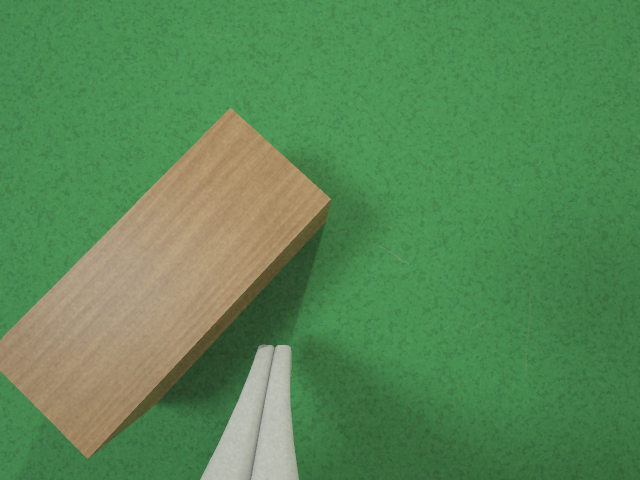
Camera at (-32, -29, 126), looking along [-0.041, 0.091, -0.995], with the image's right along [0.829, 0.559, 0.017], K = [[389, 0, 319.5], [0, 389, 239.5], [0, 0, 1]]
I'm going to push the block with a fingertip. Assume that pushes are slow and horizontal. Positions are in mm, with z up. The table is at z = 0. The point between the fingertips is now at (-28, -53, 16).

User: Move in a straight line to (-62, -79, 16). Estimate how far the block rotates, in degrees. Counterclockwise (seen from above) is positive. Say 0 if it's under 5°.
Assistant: -21

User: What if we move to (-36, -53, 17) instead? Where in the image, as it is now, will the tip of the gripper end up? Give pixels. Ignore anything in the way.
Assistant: (250, 340)
